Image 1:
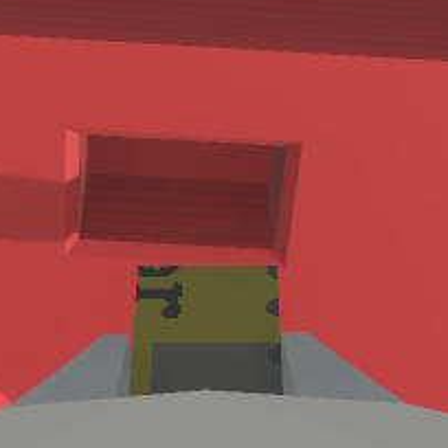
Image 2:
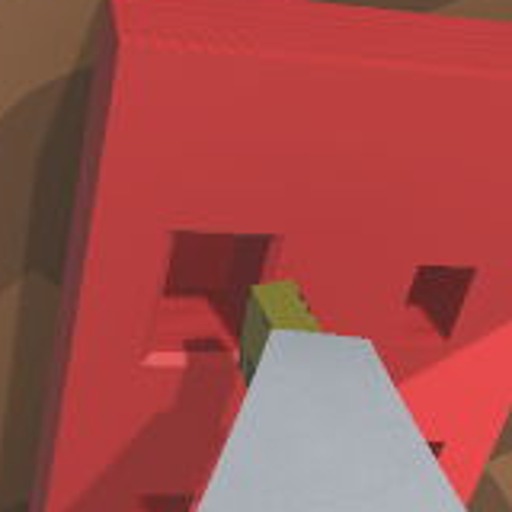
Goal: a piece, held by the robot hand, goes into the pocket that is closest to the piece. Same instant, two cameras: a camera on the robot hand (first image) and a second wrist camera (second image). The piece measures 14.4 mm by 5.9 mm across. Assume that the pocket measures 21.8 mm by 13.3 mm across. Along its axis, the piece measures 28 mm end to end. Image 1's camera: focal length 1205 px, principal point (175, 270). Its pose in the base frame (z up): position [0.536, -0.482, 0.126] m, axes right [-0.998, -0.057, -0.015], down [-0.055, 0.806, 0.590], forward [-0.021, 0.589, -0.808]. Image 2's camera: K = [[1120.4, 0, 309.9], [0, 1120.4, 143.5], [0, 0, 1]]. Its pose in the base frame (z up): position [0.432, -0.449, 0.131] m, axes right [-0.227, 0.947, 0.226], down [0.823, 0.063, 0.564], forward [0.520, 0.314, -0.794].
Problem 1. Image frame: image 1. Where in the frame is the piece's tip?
(207, 278)
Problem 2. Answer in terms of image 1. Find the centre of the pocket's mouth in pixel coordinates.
(179, 200)
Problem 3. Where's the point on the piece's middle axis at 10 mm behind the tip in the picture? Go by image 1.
(206, 351)
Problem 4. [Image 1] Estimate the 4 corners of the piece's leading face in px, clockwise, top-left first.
(148, 265), (267, 265), (266, 291), (149, 291)
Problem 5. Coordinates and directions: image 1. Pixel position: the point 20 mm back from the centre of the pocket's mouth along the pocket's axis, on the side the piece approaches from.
(176, 316)
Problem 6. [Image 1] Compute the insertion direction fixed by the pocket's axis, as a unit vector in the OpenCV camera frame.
[0.02, -0.59, 0.81]
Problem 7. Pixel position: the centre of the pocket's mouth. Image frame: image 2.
(211, 301)
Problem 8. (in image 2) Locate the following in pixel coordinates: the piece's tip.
(261, 318)
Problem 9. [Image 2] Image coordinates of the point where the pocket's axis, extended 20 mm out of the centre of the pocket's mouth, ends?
(236, 410)
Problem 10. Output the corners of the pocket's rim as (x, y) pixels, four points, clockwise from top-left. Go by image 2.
(177, 238), (274, 242), (242, 358), (151, 358)
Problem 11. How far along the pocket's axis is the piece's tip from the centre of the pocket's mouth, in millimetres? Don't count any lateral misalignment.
6.8 mm
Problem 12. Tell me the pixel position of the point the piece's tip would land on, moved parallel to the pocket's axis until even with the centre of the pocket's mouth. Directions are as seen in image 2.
(252, 284)
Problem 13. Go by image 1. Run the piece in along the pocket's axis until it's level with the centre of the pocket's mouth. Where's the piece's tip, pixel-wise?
(207, 241)
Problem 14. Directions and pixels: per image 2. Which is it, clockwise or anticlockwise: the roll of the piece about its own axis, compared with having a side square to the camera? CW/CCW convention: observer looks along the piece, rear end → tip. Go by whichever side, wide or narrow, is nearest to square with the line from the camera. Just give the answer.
Clockwise
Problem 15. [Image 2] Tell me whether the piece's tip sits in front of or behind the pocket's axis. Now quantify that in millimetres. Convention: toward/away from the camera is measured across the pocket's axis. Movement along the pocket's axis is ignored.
In front, 1.2 mm
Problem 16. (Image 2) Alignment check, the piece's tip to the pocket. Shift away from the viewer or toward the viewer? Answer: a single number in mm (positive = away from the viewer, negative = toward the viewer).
+1.2
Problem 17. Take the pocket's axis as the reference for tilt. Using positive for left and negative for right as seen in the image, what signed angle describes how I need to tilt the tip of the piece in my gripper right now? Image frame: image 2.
-9°
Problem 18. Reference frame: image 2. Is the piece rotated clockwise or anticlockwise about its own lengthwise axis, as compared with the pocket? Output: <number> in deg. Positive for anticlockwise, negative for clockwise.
+5
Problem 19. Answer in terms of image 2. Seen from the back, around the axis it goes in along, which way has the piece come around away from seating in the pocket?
Counterclockwise
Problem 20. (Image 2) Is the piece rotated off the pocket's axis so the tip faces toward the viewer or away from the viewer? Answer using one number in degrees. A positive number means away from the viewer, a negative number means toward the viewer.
-4
